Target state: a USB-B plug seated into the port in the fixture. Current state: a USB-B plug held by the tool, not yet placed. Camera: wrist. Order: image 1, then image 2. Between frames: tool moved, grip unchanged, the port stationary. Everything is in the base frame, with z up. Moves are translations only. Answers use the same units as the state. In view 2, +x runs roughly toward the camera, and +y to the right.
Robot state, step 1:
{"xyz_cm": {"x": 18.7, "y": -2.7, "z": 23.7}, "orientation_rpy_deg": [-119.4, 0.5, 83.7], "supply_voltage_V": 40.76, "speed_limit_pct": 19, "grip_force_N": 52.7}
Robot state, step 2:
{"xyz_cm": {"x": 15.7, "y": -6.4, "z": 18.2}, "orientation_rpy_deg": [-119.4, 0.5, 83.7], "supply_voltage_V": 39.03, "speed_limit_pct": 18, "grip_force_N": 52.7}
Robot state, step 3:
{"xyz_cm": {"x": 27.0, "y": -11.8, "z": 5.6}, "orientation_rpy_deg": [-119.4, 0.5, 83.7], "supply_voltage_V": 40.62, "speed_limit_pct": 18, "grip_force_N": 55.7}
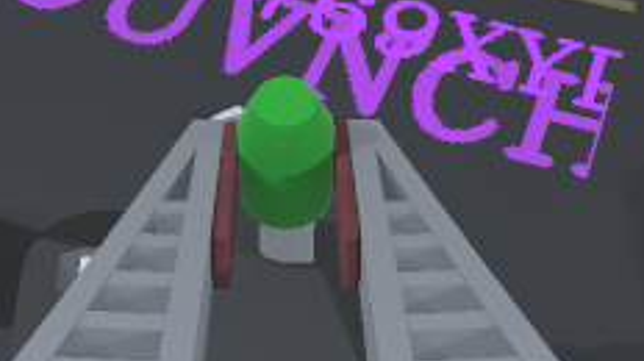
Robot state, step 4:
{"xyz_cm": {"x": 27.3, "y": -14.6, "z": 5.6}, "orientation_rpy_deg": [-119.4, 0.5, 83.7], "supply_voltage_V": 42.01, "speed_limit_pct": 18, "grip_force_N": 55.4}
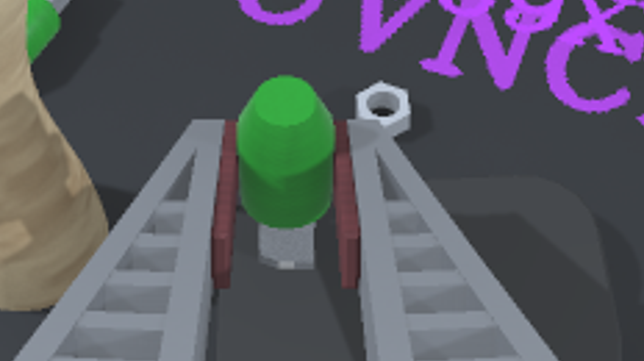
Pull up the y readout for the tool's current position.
-14.6
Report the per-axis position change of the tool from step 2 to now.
{"x": 11.6, "y": -8.2, "z": -12.6}
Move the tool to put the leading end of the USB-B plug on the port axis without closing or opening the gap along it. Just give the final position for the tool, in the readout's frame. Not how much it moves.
{"x": 27.3, "y": -14.6, "z": 5.6}
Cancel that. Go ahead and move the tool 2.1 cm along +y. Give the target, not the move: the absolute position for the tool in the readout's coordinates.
{"x": 27.3, "y": -12.5, "z": 5.6}
